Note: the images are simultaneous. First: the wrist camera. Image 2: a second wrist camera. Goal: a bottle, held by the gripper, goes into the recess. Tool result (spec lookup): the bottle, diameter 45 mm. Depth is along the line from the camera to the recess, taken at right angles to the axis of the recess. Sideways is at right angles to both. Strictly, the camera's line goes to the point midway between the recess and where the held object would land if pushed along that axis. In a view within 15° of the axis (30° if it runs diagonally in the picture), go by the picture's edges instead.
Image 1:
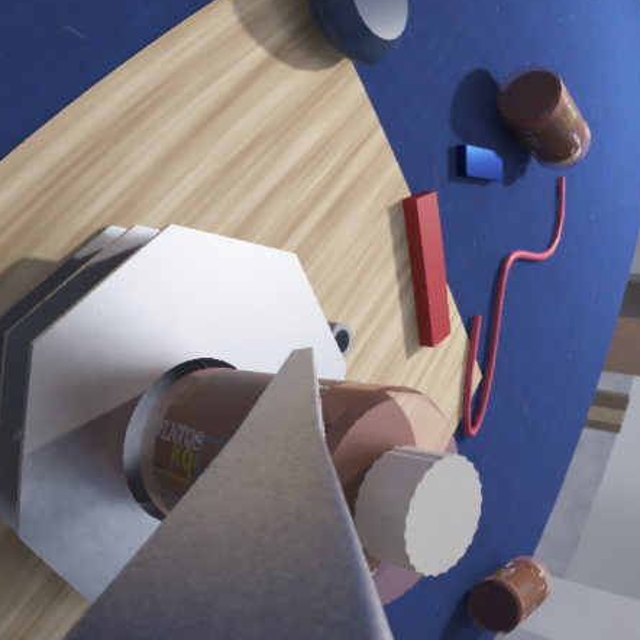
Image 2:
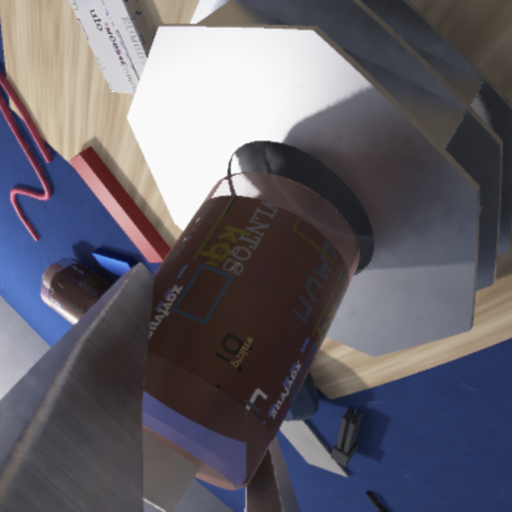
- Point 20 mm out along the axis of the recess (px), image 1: [245, 463]
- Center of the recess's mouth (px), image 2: [296, 213]
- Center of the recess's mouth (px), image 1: [198, 443]
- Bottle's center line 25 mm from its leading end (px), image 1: [264, 465]
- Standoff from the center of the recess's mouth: 5.6 mm
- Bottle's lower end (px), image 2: [285, 226]
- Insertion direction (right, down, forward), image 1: [-0.71, -0.08, 0.70]
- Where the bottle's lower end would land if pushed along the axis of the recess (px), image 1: [198, 443]

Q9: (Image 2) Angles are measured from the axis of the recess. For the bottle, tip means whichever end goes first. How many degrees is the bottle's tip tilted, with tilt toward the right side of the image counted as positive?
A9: -10.5°
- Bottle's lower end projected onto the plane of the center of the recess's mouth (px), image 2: [296, 213]
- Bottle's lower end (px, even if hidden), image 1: [210, 448]
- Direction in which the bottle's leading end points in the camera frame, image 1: [-0.60, 0.04, 0.80]
